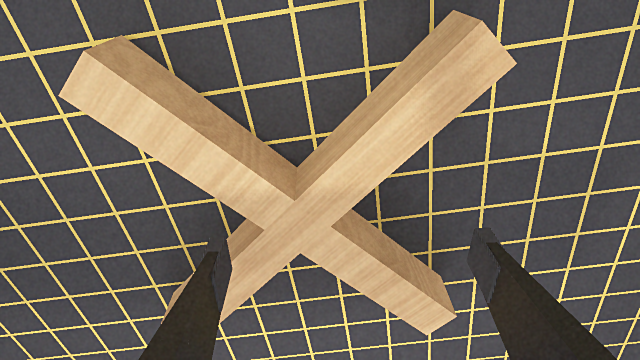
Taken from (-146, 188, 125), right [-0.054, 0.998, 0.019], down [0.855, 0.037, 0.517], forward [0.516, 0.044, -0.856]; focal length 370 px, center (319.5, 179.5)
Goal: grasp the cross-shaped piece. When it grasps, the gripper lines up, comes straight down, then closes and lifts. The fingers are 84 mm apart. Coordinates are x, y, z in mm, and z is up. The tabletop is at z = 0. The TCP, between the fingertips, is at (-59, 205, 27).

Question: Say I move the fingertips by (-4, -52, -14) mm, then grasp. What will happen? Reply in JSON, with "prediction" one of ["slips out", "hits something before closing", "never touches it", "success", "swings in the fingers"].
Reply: {"prediction": "hits something before closing"}

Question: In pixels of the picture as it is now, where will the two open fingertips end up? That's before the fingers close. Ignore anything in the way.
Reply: (94, 216) and (321, 208)

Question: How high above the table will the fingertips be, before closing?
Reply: 13 mm
